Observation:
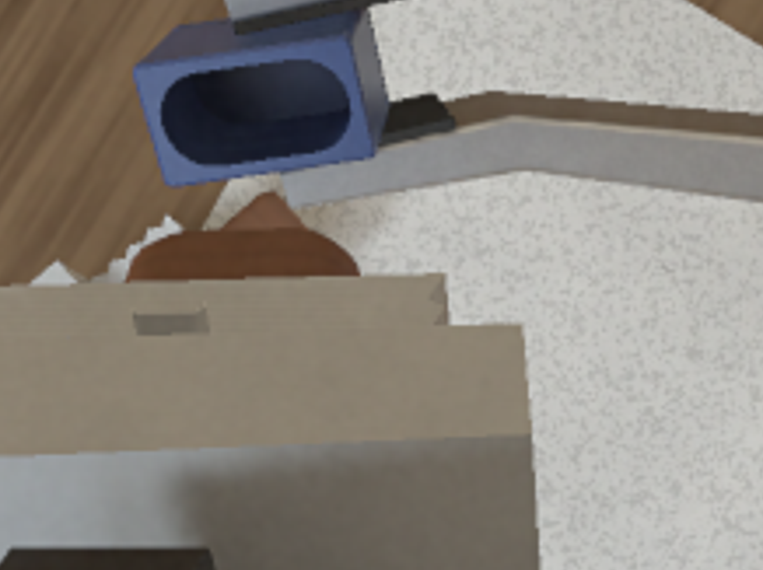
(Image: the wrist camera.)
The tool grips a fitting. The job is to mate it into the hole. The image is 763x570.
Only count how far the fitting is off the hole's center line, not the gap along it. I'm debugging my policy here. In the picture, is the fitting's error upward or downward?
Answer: Downward

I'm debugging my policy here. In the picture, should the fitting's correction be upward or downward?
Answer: Upward

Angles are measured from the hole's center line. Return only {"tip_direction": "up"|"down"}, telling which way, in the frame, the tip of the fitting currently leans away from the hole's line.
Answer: {"tip_direction": "up"}

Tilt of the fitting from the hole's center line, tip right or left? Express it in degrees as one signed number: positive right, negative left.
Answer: -1.1

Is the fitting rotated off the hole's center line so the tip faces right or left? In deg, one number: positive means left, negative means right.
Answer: 1.1

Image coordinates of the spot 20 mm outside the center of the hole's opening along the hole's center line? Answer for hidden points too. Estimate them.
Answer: (231, 154)

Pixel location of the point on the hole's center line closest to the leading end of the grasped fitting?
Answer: (179, 239)

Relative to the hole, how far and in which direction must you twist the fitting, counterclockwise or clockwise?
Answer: Twist it 7.3° counterclockwise.

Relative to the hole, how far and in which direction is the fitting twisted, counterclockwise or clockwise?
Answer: It's twisted 7.3° clockwise.

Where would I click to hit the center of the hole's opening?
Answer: (256, 113)

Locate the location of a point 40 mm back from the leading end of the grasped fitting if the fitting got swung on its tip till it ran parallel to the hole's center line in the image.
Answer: (170, 441)

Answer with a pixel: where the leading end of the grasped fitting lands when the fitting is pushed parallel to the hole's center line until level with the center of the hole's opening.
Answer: (309, 137)

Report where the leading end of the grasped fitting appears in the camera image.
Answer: (249, 268)

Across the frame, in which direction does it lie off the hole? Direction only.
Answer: right

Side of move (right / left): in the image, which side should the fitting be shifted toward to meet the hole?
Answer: Left
